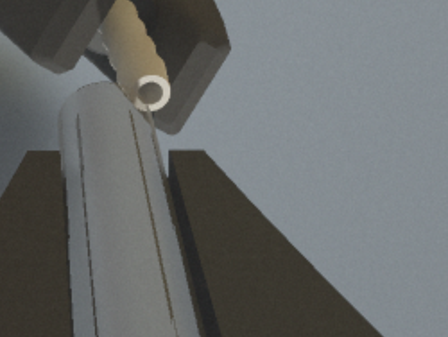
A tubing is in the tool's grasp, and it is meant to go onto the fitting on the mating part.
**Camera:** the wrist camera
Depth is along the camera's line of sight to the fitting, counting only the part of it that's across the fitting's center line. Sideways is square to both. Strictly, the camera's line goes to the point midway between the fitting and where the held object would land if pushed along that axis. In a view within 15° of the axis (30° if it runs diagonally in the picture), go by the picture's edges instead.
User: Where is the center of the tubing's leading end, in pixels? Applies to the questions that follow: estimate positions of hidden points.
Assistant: (104, 121)
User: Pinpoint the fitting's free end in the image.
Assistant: (150, 93)
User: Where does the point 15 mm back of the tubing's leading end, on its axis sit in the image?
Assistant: (119, 221)
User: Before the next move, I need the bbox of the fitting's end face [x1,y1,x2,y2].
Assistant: [130, 75, 170, 111]
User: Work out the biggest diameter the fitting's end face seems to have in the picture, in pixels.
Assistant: 41
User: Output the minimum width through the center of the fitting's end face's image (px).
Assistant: 35
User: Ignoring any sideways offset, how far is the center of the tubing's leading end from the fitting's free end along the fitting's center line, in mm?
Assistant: 2 mm
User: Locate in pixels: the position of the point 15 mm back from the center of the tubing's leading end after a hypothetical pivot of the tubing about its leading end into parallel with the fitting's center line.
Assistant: (137, 220)
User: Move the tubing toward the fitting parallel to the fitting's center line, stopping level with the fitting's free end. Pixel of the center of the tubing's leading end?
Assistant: (101, 113)
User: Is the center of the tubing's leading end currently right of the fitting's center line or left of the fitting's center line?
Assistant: Left
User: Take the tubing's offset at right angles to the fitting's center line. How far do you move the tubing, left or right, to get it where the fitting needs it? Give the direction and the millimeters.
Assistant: 6 mm right
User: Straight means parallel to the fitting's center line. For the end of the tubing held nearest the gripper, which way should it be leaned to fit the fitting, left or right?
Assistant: right
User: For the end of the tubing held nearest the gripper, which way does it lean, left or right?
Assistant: left
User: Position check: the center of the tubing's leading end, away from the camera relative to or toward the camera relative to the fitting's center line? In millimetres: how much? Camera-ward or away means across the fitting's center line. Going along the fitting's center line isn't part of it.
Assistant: 0 mm
